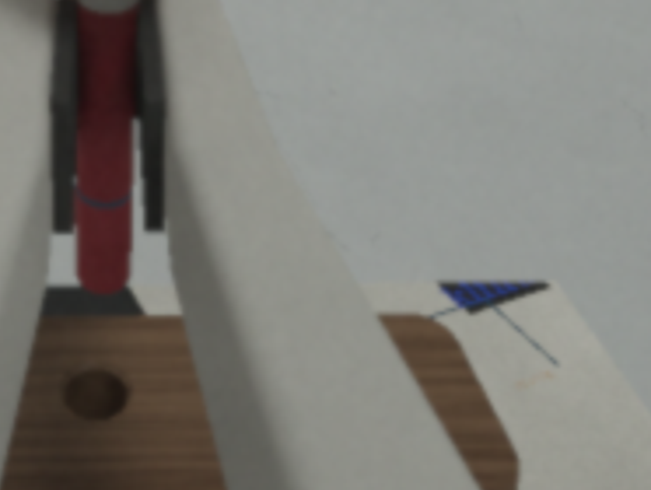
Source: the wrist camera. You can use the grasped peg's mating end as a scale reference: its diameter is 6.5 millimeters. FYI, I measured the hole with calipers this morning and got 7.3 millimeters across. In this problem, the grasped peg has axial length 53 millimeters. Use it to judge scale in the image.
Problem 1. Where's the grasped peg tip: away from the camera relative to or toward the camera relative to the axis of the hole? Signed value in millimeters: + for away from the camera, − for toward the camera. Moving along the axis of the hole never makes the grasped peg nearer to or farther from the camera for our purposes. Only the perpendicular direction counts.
+3
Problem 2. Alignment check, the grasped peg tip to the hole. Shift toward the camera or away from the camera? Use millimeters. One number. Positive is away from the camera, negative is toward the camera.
-3
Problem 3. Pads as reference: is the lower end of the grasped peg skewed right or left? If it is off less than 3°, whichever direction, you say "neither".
neither
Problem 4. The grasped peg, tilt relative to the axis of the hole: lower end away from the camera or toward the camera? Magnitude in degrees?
away, 7.3°
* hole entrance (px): (95, 389)
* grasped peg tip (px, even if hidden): (103, 276)
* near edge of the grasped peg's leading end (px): (103, 294)
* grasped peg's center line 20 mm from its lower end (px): (106, 126)
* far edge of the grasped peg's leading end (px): (103, 258)
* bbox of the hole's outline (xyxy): [64, 364, 127, 416]
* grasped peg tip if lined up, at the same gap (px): (97, 293)
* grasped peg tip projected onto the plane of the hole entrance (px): (101, 370)
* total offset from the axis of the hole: 3 mm
